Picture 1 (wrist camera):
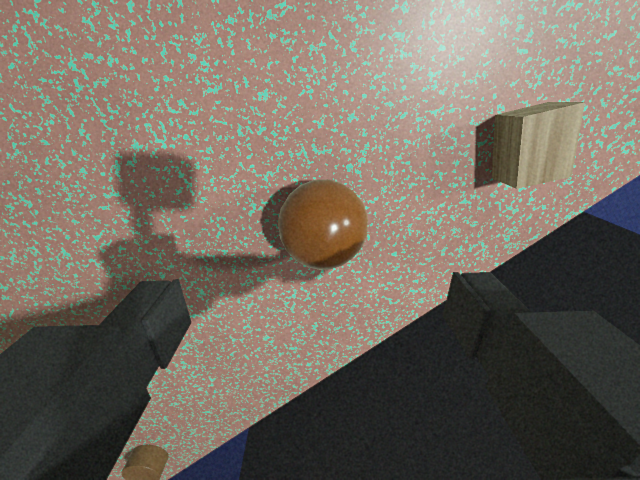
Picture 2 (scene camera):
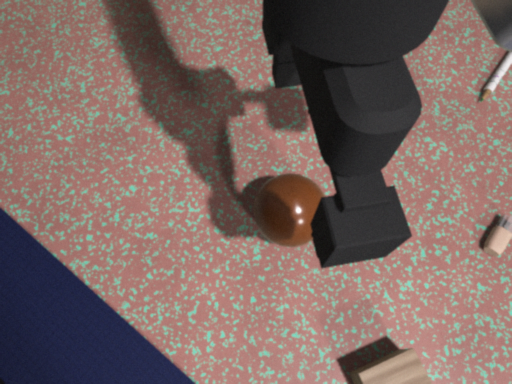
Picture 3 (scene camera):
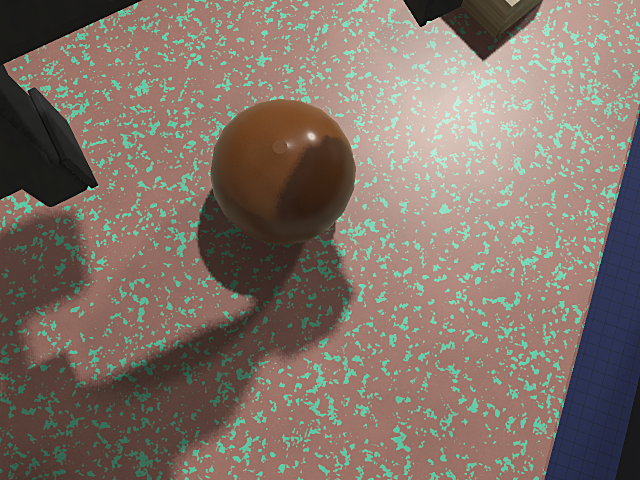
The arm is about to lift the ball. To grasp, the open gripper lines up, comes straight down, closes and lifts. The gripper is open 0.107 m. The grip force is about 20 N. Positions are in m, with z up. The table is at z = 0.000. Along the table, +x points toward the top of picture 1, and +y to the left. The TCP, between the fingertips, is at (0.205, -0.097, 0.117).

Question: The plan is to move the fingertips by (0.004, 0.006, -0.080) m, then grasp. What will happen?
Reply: It's held firmly, and lifts cleanly.

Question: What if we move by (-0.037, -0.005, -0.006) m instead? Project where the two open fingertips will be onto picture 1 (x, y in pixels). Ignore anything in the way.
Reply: (217, 353) and (436, 347)

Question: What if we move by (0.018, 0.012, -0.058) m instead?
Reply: (199, 209) and (388, 205)
